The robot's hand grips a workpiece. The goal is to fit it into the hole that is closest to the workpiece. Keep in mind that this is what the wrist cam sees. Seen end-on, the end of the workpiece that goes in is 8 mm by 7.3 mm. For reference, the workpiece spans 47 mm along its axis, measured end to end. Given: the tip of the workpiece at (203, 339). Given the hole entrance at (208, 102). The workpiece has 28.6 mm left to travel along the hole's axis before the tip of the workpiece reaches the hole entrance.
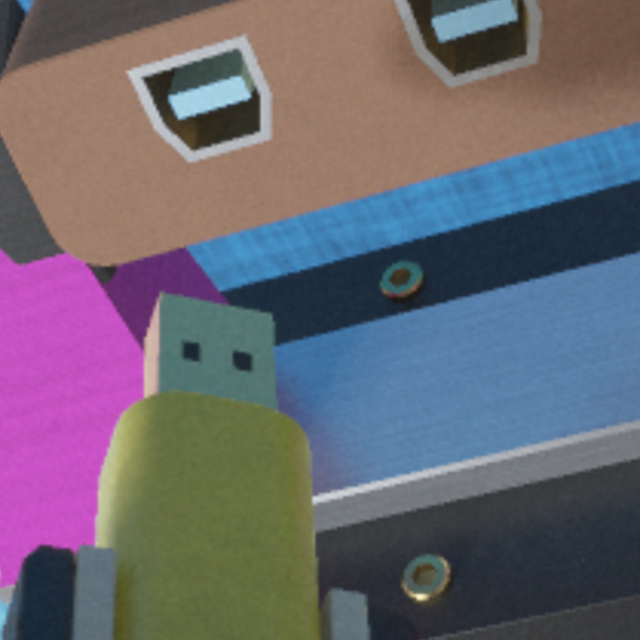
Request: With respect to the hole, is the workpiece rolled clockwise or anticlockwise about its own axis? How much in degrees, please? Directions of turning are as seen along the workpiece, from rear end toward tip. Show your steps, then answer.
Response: Across its tip, its midline runs from (148, 328) to (259, 350)
Matched to the hole, that would run from (151, 356) to (257, 323)
So it's rolled about 37° clockwise
Final answer: 37° clockwise
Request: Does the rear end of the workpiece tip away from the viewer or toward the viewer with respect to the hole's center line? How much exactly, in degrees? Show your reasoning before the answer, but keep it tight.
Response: If it were straight, the workpiece would be seen about 37° from end-on
It's seen about 41° from end-on
Its rear end leans 41 - 37 = 4° away from the viewer, so its tip points toward the viewer
Final answer: 4° away
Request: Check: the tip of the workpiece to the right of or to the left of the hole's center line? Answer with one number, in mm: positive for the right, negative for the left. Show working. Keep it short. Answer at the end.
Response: Tip at (203, 339), hole at (208, 102)
Gap along the axis ≈ 28.6 mm
Pushed straight in, it lands at (245, 130)
Its miss has a component of 41.8 px to the right
Scale that way ≈ 12.28 px/mm
Offset = 41.8 / 12.28 = 3.4 mm
Final answer: 3.4
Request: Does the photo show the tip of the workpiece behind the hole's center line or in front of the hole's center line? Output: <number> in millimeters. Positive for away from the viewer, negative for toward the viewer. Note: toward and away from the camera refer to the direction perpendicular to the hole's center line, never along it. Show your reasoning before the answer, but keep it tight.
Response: Tip at (203, 339), hole at (208, 102)
Gap along the axis ≈ 28.6 mm
Pushed straight in, it lands at (245, 130)
Its miss has a component of 19.6 px away from the viewer
Scale that way ≈ 10.51 px/mm
Offset = 19.6 / 10.51 = 1.9 mm
Final answer: 1.9
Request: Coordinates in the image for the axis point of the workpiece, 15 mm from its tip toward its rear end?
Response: (203, 496)
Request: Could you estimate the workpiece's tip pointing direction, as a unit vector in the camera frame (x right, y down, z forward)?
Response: [0.00, -0.56, 0.83]
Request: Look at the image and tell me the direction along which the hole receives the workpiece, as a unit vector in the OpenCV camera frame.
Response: [0.12, -0.49, 0.87]
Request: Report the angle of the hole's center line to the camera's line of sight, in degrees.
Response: 31
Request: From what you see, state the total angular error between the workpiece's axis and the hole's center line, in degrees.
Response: 8
